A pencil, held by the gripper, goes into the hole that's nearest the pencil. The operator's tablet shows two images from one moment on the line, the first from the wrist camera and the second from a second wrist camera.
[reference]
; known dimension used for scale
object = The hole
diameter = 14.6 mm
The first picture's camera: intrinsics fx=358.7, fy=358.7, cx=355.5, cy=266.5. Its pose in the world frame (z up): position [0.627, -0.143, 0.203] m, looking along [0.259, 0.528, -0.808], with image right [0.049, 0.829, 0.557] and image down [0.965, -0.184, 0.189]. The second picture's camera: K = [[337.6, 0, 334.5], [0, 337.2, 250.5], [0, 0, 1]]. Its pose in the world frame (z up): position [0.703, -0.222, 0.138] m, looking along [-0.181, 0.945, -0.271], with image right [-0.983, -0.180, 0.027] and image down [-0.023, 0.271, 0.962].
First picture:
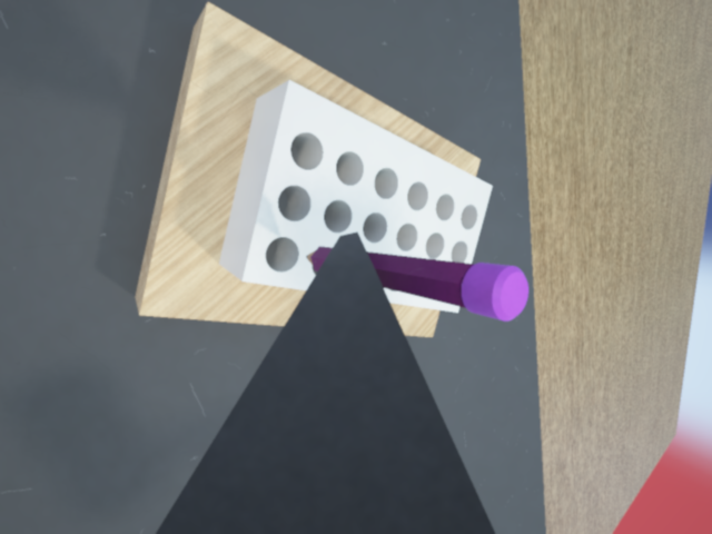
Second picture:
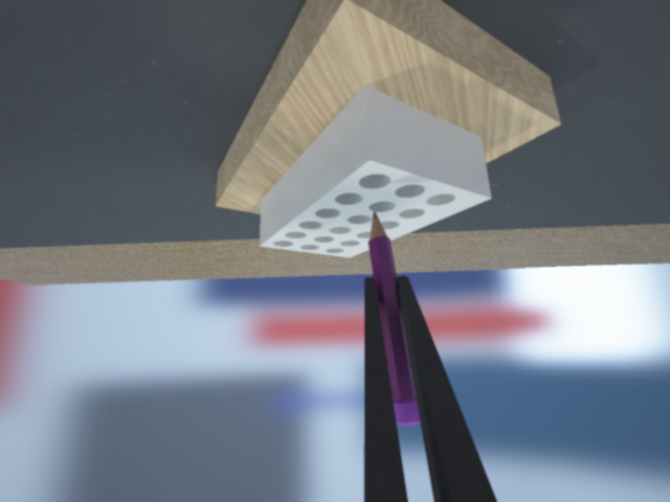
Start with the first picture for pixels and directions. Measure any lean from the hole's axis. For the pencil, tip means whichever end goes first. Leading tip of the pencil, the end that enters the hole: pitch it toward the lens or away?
Toward the lens
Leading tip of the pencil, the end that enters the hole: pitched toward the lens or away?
Away
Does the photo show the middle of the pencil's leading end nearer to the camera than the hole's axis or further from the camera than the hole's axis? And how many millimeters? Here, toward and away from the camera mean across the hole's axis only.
Further, 4 mm
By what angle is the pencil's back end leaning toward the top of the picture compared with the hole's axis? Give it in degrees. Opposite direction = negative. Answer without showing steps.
+4
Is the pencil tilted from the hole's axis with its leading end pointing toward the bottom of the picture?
Yes
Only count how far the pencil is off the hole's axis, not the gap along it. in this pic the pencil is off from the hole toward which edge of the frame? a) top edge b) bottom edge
a
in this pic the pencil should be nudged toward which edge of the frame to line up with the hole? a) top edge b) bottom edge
b
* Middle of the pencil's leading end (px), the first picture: (307, 256)
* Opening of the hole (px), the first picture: (282, 254)
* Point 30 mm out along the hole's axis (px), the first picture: (317, 268)
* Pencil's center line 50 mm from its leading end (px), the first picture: (385, 271)
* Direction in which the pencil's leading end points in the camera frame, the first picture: [-0.54, -0.10, 0.84]
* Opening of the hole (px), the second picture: (374, 181)
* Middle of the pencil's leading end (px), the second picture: (374, 211)
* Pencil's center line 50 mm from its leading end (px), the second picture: (392, 322)
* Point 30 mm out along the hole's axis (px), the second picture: (378, 245)
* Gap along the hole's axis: 13 mm
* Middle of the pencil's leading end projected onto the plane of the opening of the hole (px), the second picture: (372, 186)
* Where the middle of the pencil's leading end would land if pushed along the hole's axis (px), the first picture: (293, 251)
